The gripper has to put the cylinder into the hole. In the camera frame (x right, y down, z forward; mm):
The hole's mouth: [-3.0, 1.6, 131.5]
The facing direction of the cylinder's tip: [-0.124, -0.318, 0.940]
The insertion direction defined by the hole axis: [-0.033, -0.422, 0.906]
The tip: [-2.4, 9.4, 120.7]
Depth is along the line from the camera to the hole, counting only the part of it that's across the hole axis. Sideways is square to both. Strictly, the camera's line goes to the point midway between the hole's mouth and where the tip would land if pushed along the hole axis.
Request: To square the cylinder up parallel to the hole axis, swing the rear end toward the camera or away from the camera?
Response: away
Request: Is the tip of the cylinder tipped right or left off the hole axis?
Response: left
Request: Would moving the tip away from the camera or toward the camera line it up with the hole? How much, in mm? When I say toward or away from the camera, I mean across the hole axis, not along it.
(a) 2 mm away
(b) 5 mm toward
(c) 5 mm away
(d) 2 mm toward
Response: d
